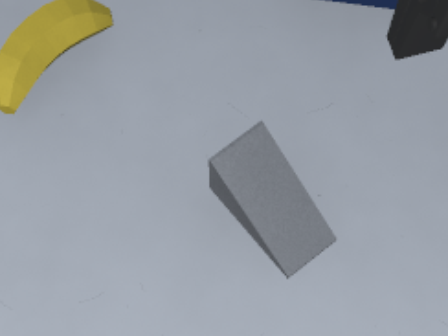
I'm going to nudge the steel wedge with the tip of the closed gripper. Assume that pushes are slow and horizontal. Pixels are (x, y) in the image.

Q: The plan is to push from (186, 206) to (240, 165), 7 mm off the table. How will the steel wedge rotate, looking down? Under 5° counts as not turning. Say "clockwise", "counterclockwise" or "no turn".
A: clockwise
